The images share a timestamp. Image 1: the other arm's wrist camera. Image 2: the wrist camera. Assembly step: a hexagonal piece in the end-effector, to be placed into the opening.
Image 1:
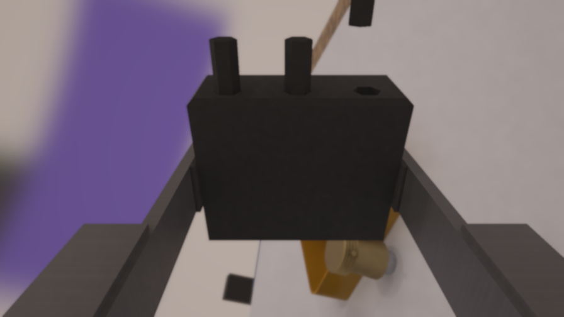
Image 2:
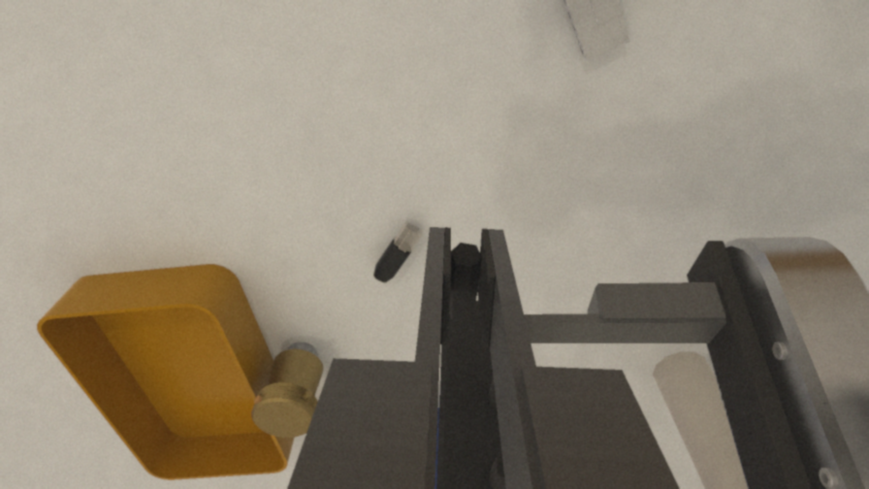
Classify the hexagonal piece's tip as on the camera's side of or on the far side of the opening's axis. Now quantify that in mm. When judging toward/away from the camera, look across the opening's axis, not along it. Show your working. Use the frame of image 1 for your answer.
Image 1: leading end at (359, 25), opening at (367, 90)
Image 2: leading end at (460, 311), opening at (498, 332)
Let g be the gap along the axis, d the offset away from image 1's camera, and s the offset to the right in image 1
s ≈ -4.5 mm
In image 1 it looks 18.3 mm out along the axis: 0.94 g + 0.33 d + 0.01 s = 18.3
In image 2 it looks -11.0 mm across the axis (right is positive): -1.0 d - 0.01 s = -11.0
Solving: g = 15.6 mm, d = 11.0 mm
So: Far side, 11.0 mm

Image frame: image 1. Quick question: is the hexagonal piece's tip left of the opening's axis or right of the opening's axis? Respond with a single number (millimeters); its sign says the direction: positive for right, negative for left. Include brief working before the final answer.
Leading end at (359, 25), opening at (367, 90)
Gap along the axis ≈ 15.6 mm
Pushed straight in, it lands at (353, 77)
Its miss has a component of 15.2 px left
Scale that way ≈ 3.41 px/mm
Offset = 15.2 / 3.41 = 4.5 mm
So: -4.5

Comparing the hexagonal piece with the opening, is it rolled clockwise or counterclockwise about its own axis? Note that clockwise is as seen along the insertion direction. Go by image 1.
Counterclockwise
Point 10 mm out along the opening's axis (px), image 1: (372, 55)
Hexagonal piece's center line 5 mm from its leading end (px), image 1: (361, 6)
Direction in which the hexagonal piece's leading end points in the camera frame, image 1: [0.00, 0.85, 0.52]
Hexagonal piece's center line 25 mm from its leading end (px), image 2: (465, 259)
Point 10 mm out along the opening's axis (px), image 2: (502, 316)
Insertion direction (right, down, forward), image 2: [0.00, 0.57, 0.82]
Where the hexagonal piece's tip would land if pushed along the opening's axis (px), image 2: (458, 335)
